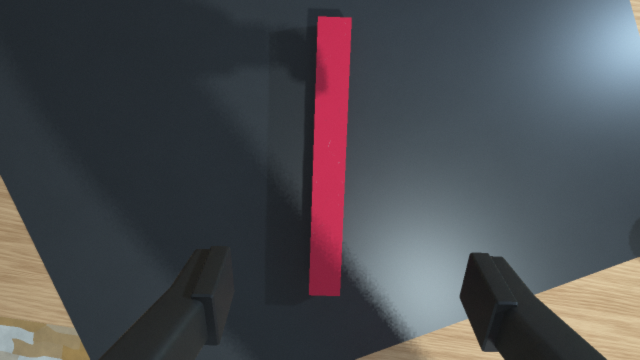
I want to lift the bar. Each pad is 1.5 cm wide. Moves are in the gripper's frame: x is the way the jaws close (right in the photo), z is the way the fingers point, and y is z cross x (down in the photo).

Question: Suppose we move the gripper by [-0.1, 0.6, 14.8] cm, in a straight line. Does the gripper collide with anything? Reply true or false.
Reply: false

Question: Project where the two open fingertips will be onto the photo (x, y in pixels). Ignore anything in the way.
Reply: [277, 124] and [387, 127]

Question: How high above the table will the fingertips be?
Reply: 3.2 cm

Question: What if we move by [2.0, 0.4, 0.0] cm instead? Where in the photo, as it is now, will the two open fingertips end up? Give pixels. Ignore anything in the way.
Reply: [298, 282] and [525, 288]
